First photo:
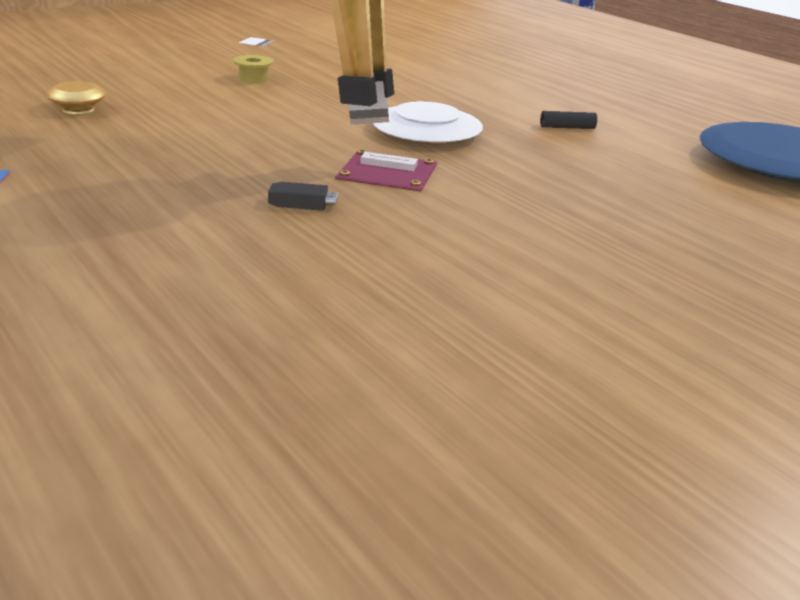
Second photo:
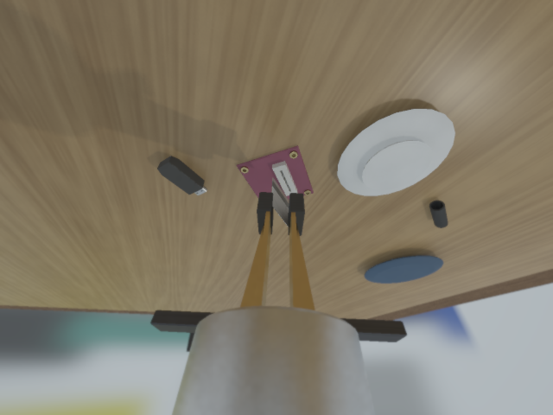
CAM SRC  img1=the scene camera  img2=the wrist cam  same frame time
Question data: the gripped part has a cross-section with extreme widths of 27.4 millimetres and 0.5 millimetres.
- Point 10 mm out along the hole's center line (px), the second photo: (286, 189)
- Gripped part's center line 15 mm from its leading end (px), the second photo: (281, 203)
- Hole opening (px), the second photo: (285, 181)
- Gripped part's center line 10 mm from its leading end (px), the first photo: (368, 109)
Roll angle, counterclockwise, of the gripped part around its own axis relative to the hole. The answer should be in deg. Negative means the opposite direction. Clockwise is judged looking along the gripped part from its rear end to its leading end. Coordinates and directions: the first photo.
+9.1
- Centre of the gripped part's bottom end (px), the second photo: (281, 190)
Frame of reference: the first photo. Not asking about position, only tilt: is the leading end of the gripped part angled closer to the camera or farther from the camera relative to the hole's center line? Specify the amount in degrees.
1.0° closer
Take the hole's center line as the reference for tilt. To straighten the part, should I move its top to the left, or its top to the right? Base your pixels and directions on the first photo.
Top to the right
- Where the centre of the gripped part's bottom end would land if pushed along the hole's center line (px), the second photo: (280, 170)
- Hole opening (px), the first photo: (389, 157)
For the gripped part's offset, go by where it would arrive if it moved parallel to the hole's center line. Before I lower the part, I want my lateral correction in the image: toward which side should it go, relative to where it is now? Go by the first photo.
The right.
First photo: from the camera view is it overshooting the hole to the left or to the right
to the left
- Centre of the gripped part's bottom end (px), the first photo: (370, 123)
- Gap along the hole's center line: 23.1 mm
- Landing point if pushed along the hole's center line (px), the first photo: (368, 155)
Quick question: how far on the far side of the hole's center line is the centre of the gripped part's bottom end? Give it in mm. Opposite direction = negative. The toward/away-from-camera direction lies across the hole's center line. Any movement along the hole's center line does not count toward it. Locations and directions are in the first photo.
+3.4
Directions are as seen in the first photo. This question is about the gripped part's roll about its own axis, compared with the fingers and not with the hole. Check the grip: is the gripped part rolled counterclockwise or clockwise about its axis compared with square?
Counterclockwise
